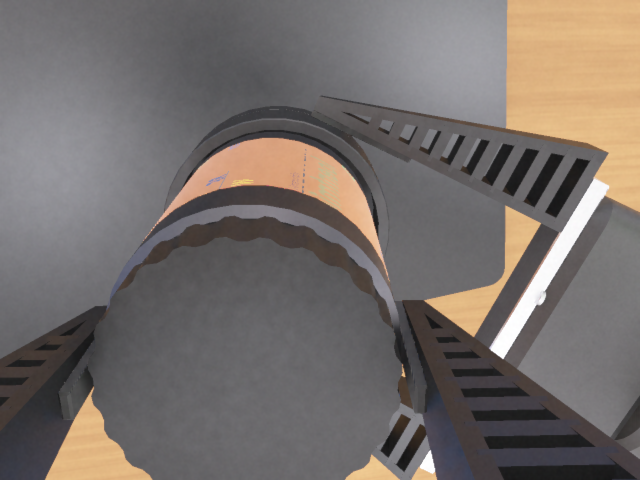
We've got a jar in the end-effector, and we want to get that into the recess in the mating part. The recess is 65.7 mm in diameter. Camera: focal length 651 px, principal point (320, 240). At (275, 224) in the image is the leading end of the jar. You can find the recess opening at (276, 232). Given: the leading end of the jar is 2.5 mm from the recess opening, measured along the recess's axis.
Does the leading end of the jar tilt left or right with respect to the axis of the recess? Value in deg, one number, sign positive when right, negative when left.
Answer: +1

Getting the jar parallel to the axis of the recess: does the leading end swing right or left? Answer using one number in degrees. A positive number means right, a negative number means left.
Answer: -1

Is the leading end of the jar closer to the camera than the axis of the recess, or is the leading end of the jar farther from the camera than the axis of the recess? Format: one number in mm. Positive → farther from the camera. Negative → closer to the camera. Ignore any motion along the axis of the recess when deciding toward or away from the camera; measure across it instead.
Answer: -3.3

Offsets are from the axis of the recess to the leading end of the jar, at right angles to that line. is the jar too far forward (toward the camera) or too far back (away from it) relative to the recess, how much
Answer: too far forward, 3.3 mm
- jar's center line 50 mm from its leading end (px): (264, 287)
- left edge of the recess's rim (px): (174, 218)
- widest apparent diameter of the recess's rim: 205 px
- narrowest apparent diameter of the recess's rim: 193 px
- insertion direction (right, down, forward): [-0.02, -0.33, 0.94]
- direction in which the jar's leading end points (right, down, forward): [-0.01, -0.33, 0.94]
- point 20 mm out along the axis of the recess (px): (273, 253)
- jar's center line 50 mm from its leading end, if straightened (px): (267, 287)
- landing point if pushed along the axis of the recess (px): (276, 222)
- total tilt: 1°
